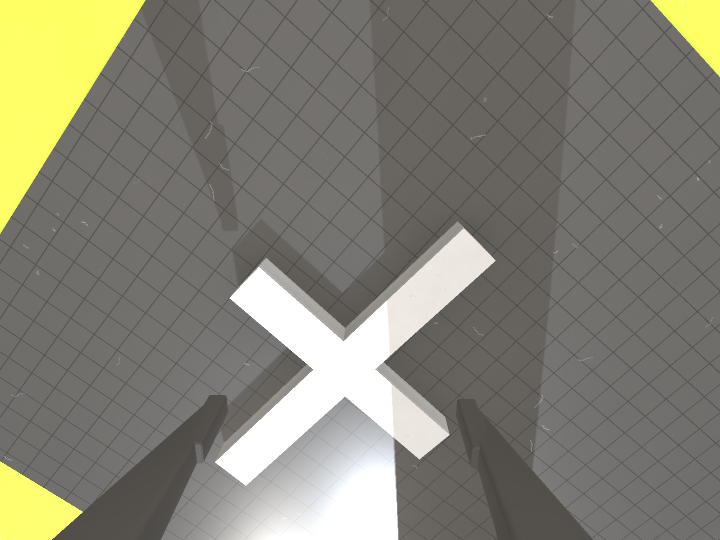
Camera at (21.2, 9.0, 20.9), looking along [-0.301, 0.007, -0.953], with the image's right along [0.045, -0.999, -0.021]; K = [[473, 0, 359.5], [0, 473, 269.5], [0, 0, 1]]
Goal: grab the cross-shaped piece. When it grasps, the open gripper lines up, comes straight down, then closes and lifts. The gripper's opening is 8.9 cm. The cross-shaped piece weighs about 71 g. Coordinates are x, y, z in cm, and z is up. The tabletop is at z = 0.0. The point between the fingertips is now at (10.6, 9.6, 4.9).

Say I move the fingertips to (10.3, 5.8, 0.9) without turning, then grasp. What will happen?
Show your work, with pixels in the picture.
Open fingertips: (331, 365) and (520, 368)
Their height above the table: 0.9 cm
Way in: a finger hits the cross-shaped piece at (317, 363).
Answer: A finger hits the cross-shaped piece on the way in.

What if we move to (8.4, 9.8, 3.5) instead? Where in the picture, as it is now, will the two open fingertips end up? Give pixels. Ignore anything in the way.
(234, 428) and (439, 431)
